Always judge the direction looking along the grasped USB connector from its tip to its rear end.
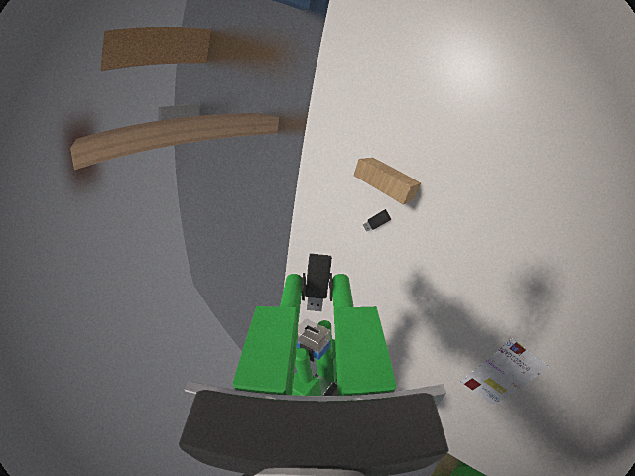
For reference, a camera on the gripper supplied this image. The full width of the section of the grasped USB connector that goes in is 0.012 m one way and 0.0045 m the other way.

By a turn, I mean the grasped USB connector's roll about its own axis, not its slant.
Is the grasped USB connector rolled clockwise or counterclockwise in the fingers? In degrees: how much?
1° clockwise
